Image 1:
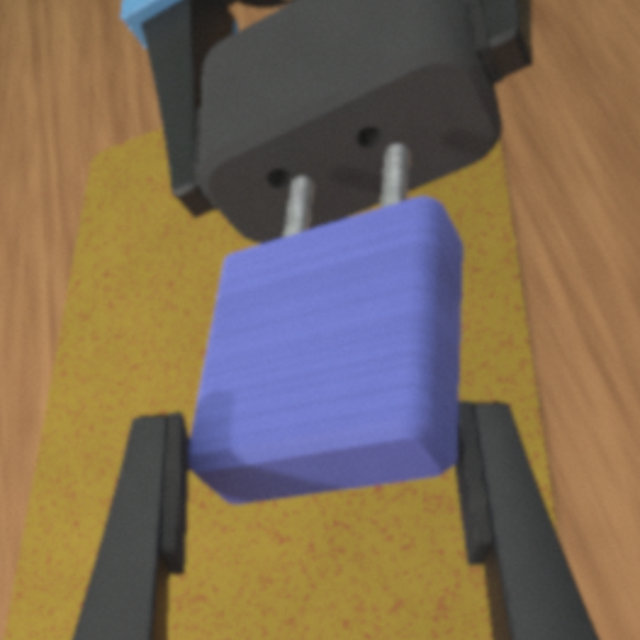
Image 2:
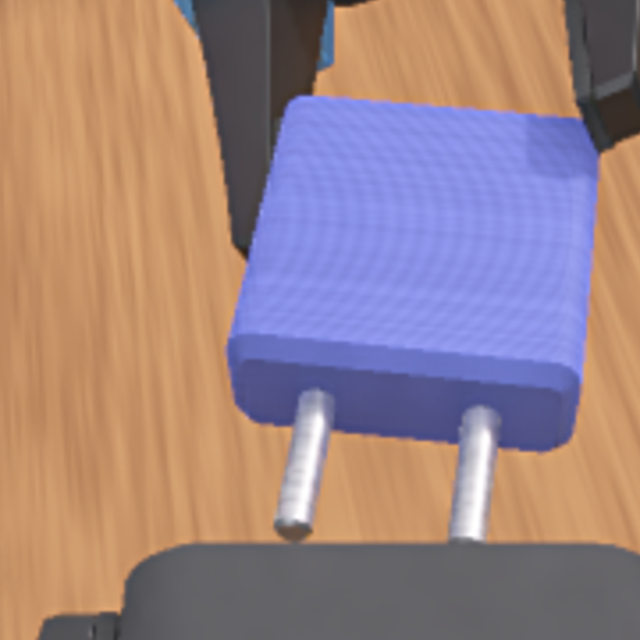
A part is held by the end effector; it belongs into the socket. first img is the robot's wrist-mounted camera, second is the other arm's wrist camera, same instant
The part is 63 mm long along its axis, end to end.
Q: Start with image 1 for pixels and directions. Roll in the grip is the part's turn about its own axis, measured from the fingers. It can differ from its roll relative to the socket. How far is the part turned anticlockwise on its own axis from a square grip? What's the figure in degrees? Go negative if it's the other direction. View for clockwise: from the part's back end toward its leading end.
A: 27

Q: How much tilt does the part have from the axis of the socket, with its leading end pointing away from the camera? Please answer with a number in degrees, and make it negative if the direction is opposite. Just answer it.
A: -1

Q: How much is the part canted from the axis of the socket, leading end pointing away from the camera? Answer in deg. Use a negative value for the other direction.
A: -1

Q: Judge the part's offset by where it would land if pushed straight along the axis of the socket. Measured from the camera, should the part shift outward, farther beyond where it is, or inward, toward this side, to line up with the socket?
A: Outward

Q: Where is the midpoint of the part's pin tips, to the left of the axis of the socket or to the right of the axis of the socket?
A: Right

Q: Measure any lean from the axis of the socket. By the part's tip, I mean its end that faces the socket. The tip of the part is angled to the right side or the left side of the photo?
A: It is angled to the right side.

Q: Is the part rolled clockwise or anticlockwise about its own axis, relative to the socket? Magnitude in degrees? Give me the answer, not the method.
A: 0 degrees
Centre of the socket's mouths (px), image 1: [323, 158]
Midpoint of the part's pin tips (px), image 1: [349, 168]
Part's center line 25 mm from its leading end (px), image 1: [337, 275]
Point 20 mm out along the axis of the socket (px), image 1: [327, 237]
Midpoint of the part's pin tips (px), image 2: [378, 542]
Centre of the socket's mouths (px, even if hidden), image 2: [428, 592]
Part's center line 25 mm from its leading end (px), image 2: [406, 367]
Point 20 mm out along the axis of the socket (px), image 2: [425, 447]
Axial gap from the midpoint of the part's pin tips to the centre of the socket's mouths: 6.1 mm
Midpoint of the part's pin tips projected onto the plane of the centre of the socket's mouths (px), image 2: [378, 589]
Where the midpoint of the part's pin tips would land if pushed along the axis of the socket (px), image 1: [347, 144]

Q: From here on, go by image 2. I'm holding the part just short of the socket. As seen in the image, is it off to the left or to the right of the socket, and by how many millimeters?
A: To the left, 5.3 mm

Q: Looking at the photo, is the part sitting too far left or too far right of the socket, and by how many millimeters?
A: Too far left, 5.3 mm
